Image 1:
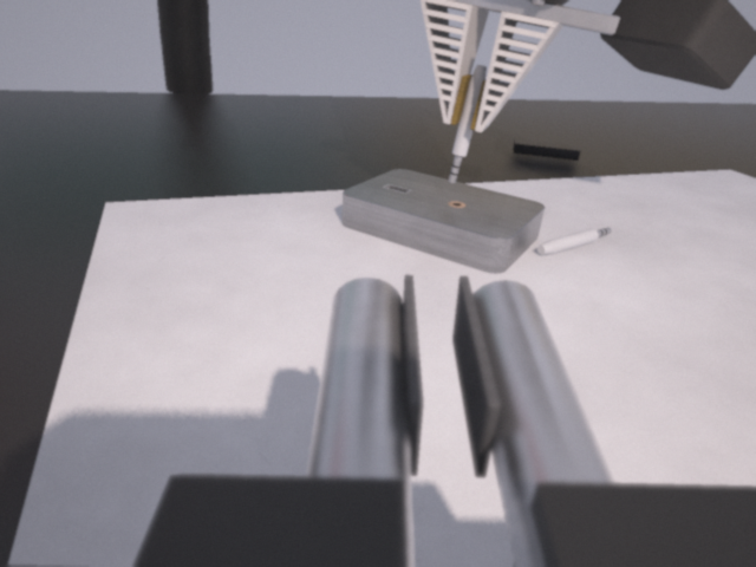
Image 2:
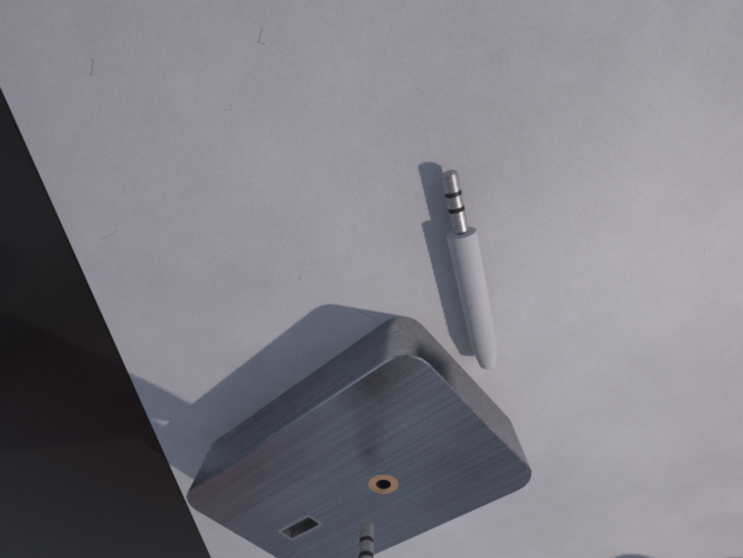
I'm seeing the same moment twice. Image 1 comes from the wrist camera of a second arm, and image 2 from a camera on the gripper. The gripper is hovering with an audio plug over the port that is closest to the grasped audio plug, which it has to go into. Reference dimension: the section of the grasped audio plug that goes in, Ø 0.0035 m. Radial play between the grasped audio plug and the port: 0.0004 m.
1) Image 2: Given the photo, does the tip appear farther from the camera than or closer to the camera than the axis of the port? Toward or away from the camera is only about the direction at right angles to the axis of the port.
farther
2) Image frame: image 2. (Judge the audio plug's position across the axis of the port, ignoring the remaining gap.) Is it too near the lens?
No
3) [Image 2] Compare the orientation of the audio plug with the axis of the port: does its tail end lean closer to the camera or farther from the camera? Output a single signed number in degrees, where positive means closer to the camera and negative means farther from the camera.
7
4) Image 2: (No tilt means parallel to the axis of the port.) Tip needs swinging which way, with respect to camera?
Toward the camera.
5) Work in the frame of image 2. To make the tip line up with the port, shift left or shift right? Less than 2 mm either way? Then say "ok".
right
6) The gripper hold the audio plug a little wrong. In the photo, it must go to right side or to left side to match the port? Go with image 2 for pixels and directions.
Right side
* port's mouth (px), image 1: (456, 204)
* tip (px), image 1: (451, 182)
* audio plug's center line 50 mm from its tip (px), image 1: (480, 72)
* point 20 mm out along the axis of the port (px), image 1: (462, 163)
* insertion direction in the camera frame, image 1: [-0.06, 0.87, 0.48]
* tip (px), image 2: (366, 524)
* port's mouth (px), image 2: (383, 484)
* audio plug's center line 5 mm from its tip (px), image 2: (366, 543)
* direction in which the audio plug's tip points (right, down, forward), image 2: [0.00, -0.34, 0.94]
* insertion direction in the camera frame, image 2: [0.02, -0.44, 0.90]
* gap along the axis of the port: 10 mm
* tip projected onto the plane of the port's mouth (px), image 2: (367, 488)
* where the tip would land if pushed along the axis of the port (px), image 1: (449, 201)
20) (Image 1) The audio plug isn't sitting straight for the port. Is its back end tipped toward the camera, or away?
Away
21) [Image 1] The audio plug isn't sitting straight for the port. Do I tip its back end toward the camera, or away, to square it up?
Toward
